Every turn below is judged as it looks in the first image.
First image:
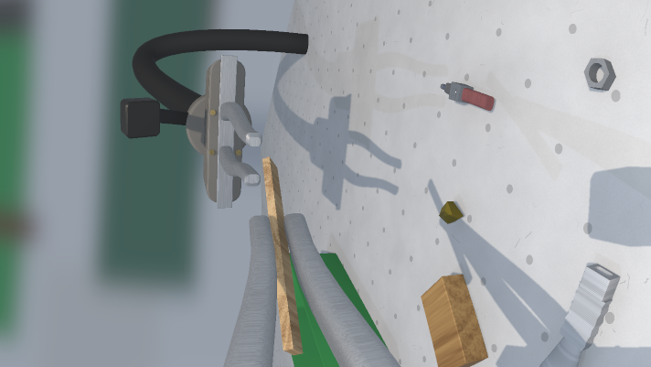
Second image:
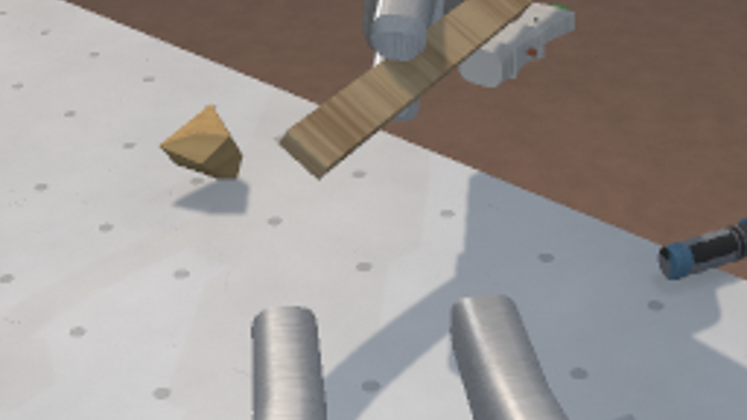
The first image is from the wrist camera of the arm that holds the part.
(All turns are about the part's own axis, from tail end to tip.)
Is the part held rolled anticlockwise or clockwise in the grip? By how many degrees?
26° anticlockwise
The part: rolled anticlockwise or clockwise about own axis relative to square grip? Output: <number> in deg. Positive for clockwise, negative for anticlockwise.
-26
